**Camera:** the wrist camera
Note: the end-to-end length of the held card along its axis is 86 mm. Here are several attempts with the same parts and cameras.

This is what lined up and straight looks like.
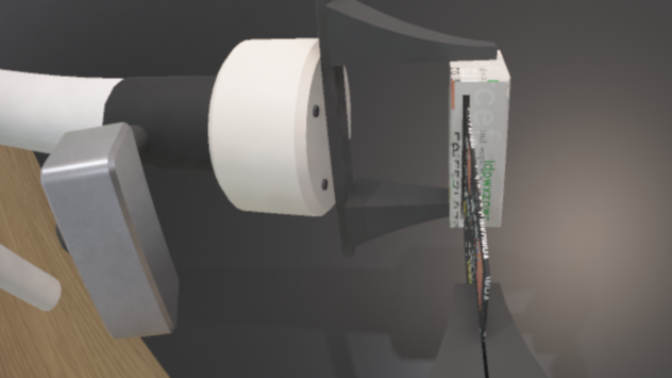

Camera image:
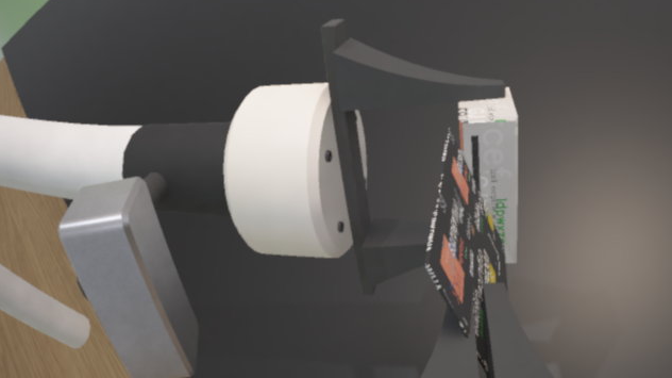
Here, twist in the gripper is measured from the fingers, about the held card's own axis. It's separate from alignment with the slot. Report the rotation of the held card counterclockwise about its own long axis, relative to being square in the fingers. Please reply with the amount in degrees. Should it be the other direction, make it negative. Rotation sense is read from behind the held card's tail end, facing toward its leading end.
24
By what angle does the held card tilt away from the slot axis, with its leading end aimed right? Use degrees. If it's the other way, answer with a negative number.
2
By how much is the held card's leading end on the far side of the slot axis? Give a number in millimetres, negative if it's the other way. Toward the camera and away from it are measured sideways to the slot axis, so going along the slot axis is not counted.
-7

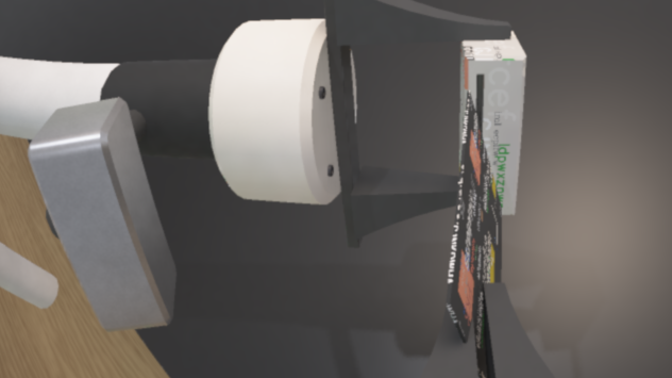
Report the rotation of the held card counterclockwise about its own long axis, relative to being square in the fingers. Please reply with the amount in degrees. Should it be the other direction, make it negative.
15
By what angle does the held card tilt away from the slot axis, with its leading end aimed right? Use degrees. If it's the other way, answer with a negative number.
7
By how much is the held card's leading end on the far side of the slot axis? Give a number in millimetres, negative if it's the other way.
1

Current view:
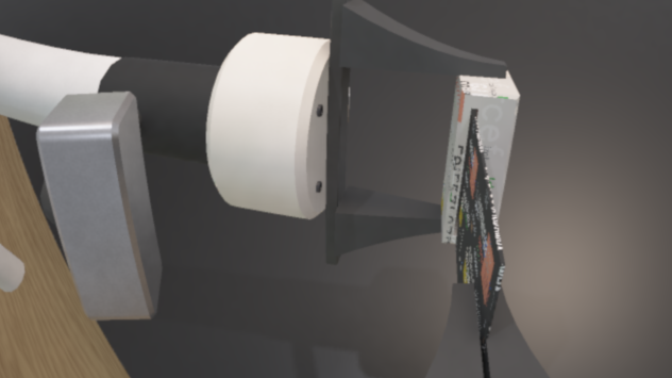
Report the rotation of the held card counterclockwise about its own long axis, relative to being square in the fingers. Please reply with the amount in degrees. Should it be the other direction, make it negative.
-6
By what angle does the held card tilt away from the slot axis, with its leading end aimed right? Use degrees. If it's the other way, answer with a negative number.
0
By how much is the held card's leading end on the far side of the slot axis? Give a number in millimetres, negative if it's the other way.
0

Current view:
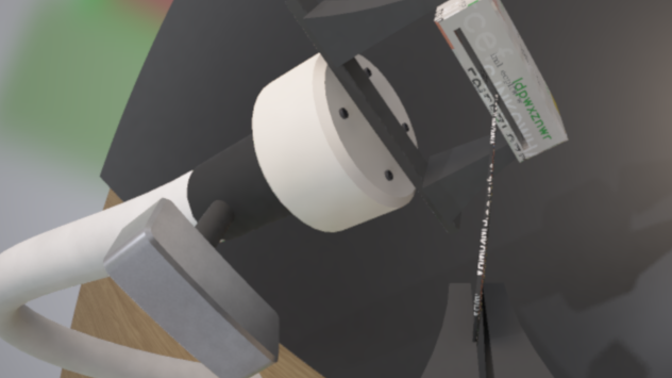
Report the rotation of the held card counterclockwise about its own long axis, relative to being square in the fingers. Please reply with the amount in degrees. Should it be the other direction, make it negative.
0
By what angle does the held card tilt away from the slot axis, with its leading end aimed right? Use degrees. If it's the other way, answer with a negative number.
5
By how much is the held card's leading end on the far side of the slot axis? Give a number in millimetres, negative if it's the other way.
21

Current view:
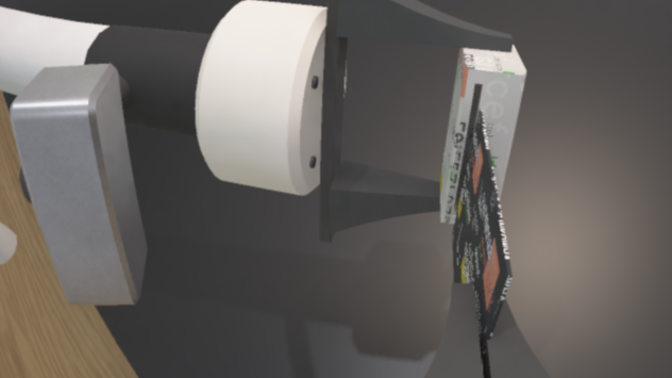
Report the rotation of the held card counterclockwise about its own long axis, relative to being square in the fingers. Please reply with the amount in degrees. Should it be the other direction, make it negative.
-10
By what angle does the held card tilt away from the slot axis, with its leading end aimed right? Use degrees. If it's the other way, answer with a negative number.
0
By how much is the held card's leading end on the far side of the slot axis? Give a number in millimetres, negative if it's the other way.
8
